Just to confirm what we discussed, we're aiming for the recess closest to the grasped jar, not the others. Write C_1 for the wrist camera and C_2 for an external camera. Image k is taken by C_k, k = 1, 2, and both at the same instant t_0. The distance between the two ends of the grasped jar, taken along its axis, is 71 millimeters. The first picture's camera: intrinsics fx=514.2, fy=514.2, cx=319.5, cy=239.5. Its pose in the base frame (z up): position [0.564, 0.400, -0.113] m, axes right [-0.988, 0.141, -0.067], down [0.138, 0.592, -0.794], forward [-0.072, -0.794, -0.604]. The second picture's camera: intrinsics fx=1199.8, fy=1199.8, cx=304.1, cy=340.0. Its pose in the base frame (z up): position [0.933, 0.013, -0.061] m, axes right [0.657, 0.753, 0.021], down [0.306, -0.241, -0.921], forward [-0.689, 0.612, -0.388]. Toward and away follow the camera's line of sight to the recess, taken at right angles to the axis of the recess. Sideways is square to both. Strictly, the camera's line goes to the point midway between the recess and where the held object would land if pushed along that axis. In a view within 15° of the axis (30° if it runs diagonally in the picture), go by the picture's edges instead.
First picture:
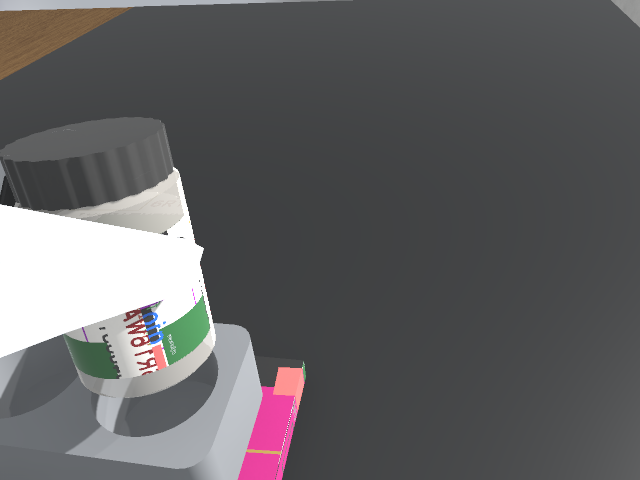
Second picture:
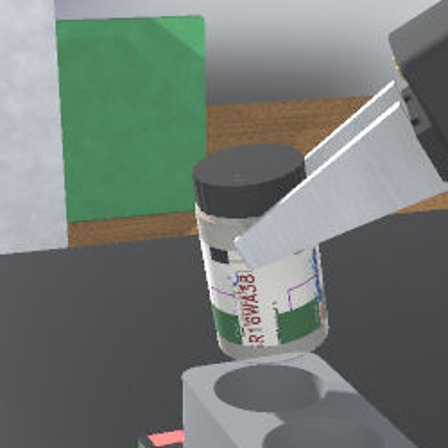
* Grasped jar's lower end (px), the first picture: (150,354)
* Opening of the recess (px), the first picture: (155,380)
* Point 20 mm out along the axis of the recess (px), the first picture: (139,341)
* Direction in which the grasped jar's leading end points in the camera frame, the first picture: [0.09, 0.89, 0.45]
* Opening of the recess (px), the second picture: (270,387)
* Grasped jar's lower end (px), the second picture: (274,338)
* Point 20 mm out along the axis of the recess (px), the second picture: (270,339)
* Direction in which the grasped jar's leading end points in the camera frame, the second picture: [0.12, 0.86, 0.49]
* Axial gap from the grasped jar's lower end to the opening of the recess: 18.0 mm
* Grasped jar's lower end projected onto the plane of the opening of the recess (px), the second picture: (273,381)
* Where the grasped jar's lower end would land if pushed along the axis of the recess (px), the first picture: (164,389)
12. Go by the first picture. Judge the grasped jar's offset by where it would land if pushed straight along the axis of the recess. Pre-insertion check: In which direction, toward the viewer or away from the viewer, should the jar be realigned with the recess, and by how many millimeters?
Away from the viewer, 5.5 mm
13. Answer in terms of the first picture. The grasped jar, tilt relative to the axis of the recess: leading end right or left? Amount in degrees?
Left, 4°
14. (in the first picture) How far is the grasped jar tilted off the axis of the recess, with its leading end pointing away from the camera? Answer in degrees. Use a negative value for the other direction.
-10
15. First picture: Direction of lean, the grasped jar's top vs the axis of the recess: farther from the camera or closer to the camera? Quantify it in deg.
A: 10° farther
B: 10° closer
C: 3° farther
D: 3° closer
A
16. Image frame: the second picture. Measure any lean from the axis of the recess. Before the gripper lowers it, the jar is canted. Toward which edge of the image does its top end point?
Left
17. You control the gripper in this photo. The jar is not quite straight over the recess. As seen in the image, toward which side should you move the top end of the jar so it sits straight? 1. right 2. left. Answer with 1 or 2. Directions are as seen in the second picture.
1
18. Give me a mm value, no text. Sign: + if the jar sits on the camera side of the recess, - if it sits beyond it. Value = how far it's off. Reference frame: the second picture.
-5.6
